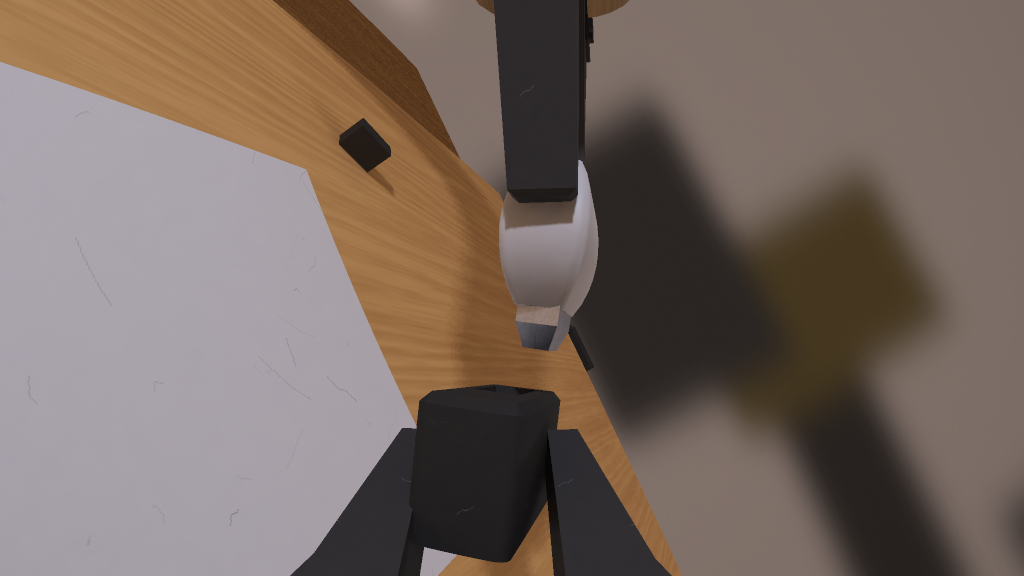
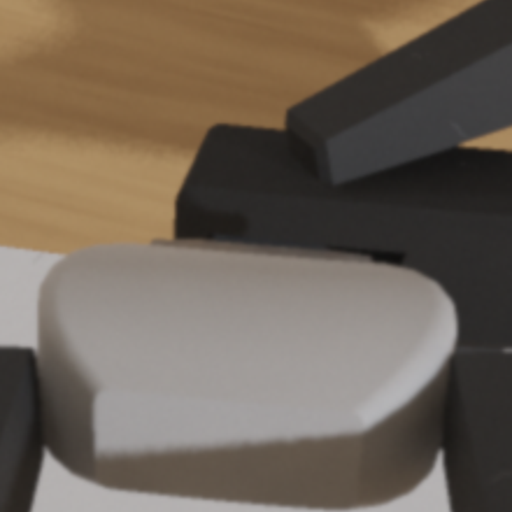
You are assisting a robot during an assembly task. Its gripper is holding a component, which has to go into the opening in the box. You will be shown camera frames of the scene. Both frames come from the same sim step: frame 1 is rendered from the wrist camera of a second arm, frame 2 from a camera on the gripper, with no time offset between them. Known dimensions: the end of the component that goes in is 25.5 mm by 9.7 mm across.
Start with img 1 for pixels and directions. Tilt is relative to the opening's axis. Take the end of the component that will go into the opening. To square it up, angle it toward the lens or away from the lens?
Toward the lens
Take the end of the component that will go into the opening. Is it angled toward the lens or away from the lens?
Away from the lens
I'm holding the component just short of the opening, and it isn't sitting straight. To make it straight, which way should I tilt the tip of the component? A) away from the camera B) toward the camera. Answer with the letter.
B
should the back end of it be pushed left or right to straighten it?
left
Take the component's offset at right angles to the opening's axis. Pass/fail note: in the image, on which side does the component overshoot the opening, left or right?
Right
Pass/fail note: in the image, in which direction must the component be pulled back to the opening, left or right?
Left
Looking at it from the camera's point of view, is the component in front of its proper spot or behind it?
behind
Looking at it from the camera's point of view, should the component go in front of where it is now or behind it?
front
